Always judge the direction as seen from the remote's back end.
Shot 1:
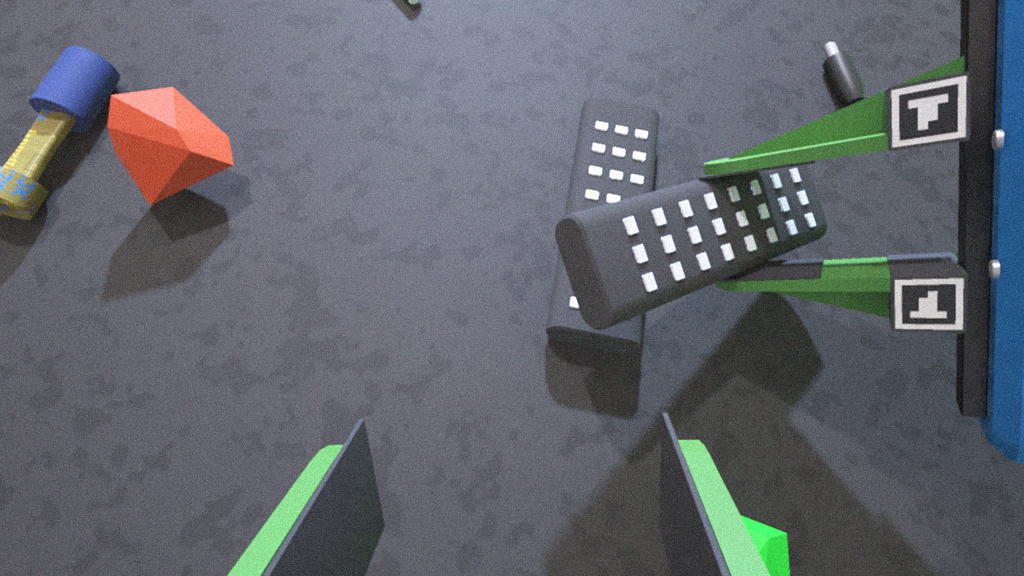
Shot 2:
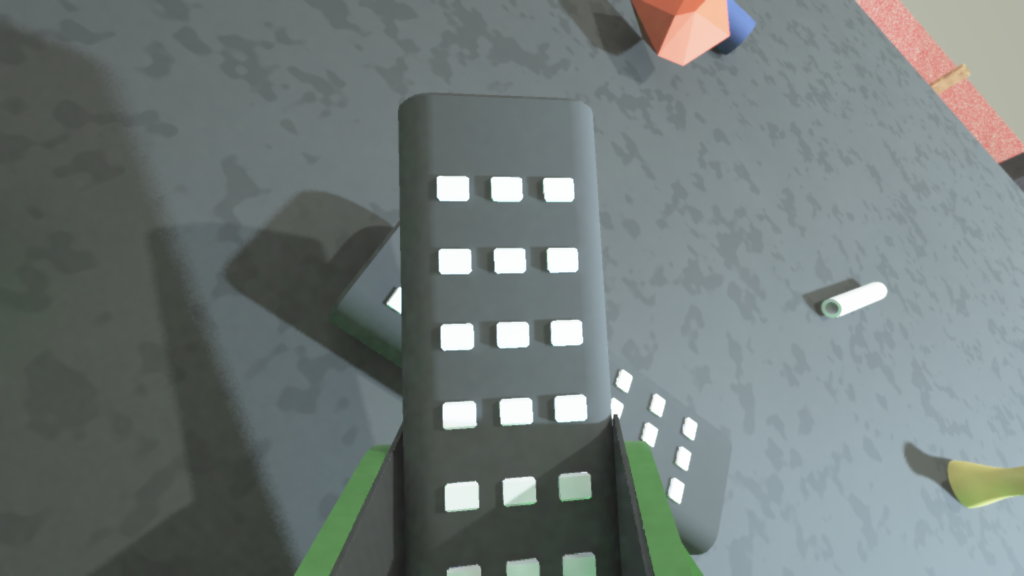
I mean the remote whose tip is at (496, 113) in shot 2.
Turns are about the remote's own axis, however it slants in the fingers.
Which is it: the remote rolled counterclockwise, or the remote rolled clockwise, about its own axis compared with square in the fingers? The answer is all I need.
clockwise
